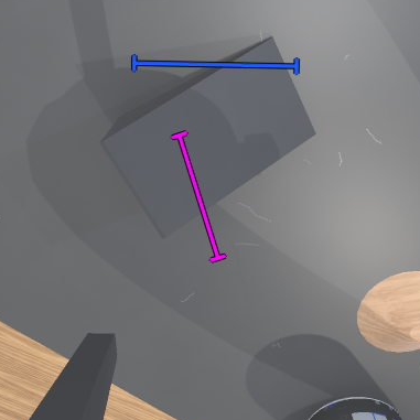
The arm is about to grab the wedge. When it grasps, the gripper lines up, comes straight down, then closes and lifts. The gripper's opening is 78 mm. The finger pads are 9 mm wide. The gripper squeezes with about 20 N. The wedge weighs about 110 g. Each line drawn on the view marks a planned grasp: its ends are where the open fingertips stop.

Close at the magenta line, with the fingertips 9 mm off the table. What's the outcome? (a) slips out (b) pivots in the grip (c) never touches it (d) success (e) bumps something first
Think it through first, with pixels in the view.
Open fingertips: (179, 135) and (218, 258)
Way in: a finger hits the wedge at (168, 152).
Answer: e
